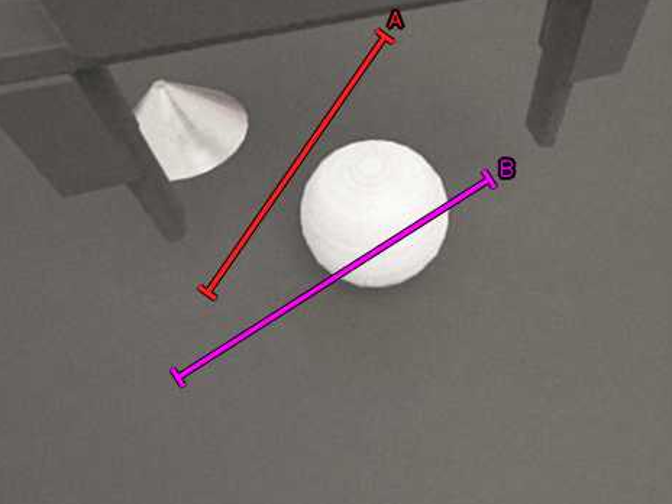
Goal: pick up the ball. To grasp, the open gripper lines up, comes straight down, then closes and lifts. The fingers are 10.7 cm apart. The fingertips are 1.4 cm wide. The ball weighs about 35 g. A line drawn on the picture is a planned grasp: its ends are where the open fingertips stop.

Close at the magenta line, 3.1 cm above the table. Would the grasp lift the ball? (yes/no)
no
